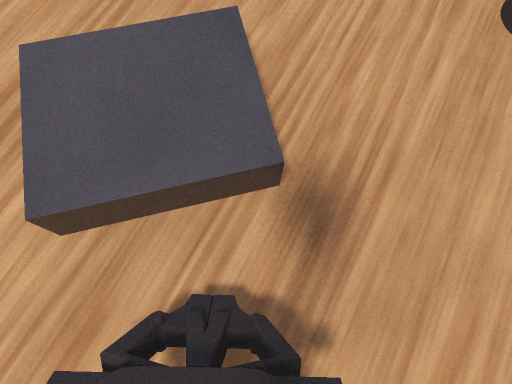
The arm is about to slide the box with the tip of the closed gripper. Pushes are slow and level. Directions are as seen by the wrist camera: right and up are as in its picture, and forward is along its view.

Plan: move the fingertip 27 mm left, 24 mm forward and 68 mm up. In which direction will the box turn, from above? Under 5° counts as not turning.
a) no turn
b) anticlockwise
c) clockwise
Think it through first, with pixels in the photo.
The push goes from (213, 303) to (168, 161).
In the photo, it goes mostly up.
The center of mass is at (152, 116). Projected to the push's height, it's at (149, 111).
The push's line passes through the center of mass.
Pushing up, through the center of mass, slides it with almost no turn.
Answer: a

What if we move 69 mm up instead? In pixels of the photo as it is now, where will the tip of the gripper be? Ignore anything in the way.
(213, 155)

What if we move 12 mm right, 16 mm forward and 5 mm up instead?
(240, 284)

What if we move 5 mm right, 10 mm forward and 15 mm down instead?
(226, 328)
